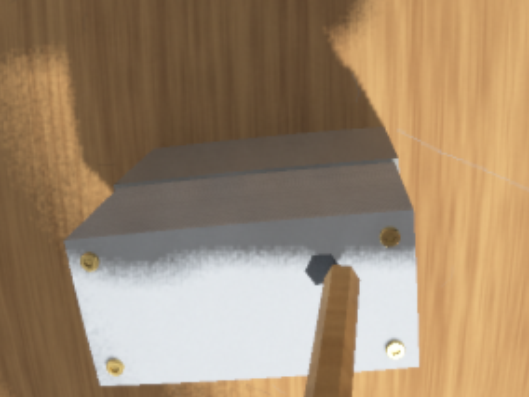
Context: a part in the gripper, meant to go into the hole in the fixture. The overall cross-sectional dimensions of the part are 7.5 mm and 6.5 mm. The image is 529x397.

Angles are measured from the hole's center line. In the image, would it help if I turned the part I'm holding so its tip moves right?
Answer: No

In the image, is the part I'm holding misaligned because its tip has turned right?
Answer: Yes

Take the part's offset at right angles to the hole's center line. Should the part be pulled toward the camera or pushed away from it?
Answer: pushed

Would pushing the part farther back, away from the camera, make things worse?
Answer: No

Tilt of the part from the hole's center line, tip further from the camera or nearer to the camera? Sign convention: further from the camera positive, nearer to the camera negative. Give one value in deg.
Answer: -4

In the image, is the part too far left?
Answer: No

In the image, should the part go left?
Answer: Yes

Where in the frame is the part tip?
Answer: (342, 278)

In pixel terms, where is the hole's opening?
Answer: (322, 269)

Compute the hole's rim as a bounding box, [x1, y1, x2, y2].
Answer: [305, 254, 340, 284]

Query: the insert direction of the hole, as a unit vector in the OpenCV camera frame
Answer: [0.02, -0.39, 0.92]

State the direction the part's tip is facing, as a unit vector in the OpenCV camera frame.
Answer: [0.09, -0.45, 0.89]

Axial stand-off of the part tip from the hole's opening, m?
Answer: 0.0083 m

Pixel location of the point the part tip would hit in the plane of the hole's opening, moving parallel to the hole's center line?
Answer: (341, 263)

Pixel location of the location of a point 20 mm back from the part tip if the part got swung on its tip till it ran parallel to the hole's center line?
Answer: (344, 322)
